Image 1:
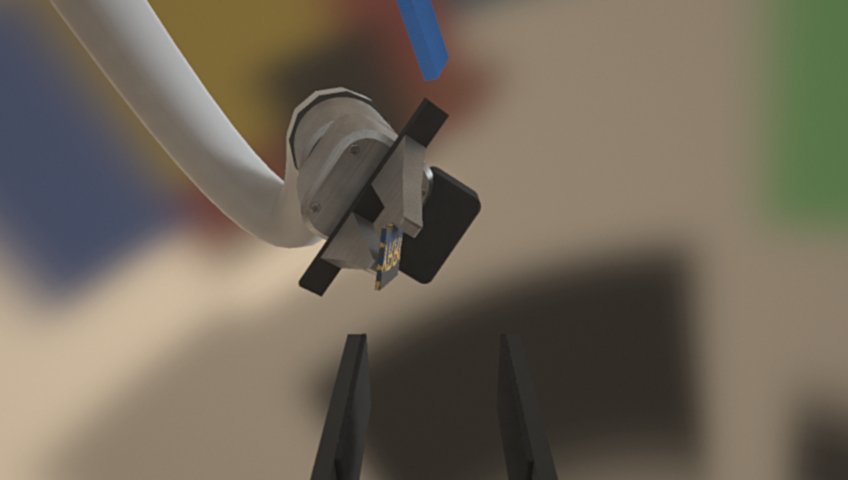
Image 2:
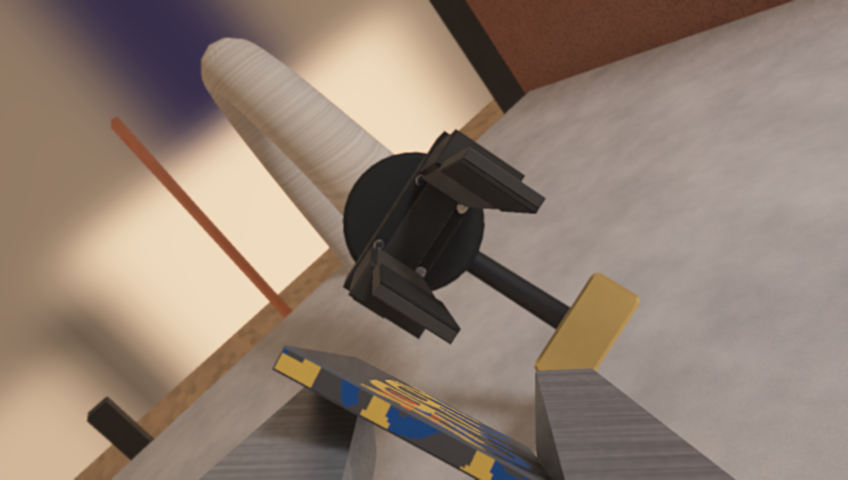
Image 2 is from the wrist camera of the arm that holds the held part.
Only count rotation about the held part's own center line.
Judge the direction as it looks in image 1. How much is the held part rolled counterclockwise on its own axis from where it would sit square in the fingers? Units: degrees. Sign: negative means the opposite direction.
29
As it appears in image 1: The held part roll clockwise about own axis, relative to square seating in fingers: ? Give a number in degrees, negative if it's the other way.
-29
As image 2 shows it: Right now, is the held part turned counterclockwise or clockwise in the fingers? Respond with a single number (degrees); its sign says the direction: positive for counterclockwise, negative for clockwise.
-29
